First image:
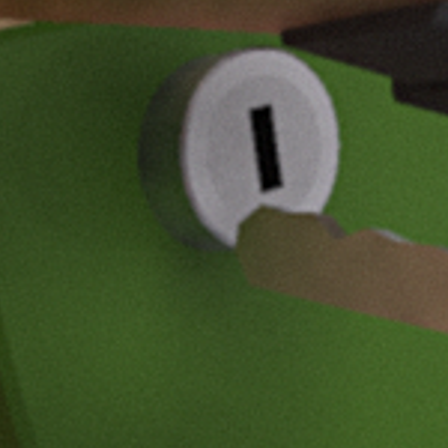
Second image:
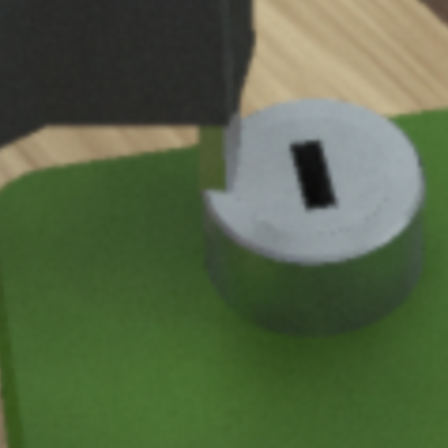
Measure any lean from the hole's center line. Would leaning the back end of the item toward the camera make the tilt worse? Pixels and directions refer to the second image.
Yes

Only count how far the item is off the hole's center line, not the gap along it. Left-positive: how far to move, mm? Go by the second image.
-7 mm

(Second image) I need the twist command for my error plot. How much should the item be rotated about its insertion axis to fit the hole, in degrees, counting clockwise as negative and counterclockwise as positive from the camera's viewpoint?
21°

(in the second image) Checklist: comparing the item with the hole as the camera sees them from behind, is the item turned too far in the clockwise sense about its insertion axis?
Yes

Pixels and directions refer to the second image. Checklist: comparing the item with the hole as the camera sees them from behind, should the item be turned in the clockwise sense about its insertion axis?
No

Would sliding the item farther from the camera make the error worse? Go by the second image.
No

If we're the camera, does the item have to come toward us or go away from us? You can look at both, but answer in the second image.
away from us
